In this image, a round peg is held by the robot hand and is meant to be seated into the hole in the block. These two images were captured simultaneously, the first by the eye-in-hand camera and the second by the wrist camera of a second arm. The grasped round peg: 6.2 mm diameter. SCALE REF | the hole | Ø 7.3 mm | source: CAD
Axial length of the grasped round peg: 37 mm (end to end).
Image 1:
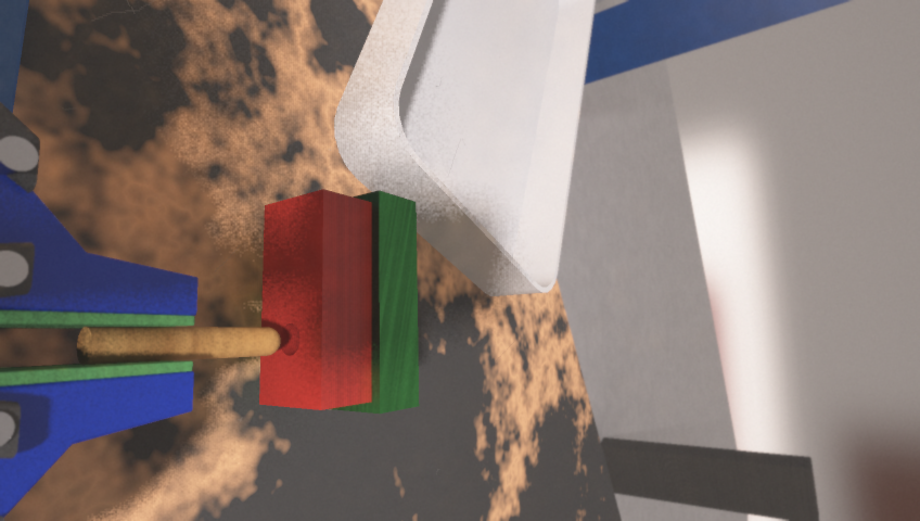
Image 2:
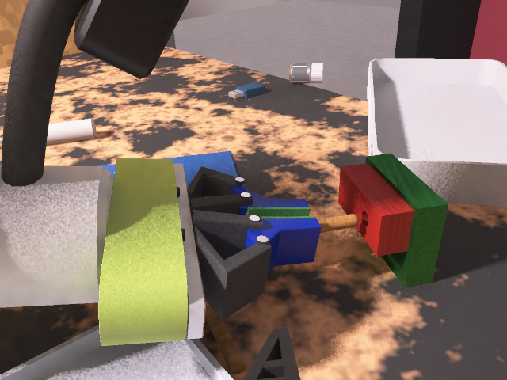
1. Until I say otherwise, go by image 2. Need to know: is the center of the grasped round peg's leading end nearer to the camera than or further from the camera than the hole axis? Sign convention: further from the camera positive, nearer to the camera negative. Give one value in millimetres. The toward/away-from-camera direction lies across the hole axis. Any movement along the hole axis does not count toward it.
-0.4

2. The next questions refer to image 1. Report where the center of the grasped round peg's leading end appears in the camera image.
(277, 341)

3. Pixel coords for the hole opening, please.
(289, 339)

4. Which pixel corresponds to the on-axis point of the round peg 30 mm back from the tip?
(129, 344)

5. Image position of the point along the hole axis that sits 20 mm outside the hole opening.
(204, 341)

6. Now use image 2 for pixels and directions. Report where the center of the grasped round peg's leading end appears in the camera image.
(358, 219)

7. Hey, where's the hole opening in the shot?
(365, 218)

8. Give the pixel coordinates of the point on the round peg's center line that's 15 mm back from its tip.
(328, 224)

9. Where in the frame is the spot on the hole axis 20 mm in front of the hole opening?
(324, 224)

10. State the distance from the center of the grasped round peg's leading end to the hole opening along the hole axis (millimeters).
3.3 mm

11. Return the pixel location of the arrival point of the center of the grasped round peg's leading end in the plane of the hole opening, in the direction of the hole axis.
(365, 218)

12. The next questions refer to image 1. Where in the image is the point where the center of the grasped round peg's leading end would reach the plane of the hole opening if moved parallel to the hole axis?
(290, 340)
